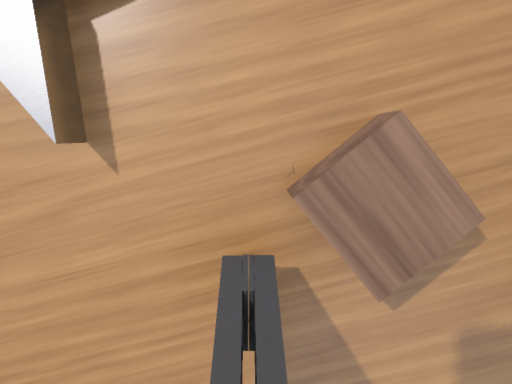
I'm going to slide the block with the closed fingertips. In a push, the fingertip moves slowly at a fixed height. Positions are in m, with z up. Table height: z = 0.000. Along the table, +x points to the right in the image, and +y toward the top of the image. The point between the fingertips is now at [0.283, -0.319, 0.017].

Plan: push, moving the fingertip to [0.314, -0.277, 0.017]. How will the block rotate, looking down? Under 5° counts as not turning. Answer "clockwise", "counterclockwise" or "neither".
clockwise

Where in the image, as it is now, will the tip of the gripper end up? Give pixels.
[342, 156]

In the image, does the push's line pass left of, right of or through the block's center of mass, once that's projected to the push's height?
Left of it
